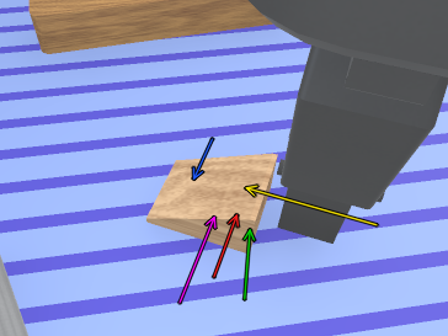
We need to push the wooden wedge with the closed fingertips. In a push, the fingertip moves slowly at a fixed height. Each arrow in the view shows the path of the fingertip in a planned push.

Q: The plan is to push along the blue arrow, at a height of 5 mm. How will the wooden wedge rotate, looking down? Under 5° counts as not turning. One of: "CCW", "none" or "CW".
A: CCW
